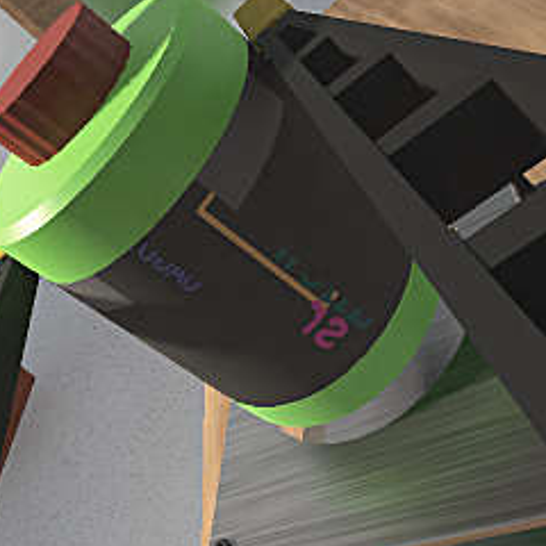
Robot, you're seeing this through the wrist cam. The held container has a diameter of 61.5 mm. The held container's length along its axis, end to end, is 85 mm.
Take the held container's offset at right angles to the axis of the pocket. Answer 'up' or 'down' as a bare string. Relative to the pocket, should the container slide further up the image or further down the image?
up

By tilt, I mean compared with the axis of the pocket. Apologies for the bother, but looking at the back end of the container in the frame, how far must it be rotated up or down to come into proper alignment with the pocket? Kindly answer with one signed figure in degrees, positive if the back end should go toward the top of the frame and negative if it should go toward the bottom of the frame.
+2.9°

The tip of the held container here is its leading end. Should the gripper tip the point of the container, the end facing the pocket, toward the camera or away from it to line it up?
Toward the camera

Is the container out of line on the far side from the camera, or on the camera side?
On the camera side, 3 mm.

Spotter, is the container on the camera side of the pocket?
Yes

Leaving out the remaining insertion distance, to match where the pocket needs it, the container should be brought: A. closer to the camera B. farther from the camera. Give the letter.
B
